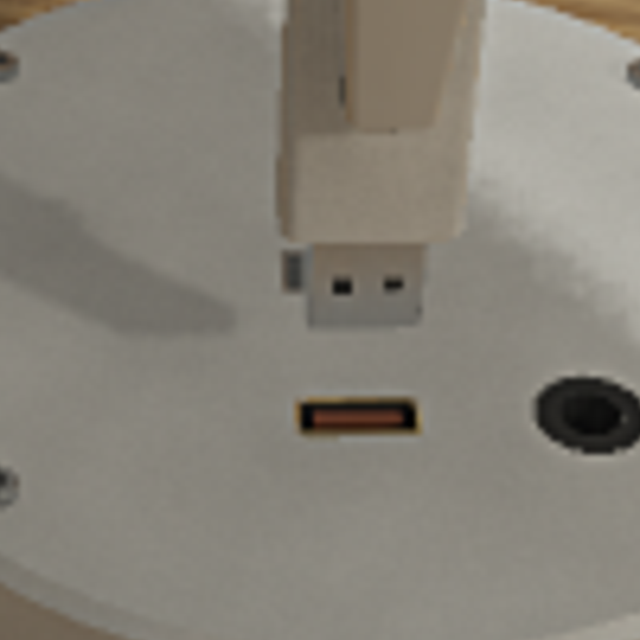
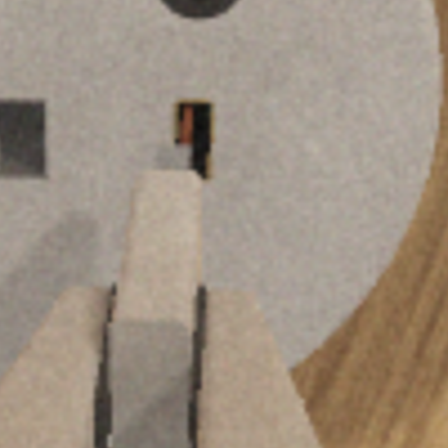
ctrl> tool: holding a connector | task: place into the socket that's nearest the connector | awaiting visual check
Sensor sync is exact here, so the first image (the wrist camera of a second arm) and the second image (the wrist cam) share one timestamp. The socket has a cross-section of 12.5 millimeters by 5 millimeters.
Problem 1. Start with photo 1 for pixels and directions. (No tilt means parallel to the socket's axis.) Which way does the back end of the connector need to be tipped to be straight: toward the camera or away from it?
The back end needs to be tipped toward the camera.

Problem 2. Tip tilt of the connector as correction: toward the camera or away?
As correction, the tip should be tilted 5° away from the camera.

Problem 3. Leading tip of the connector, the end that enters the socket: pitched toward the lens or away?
Toward the lens

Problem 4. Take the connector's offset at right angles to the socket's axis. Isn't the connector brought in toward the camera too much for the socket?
No

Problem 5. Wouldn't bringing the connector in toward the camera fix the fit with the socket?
Yes
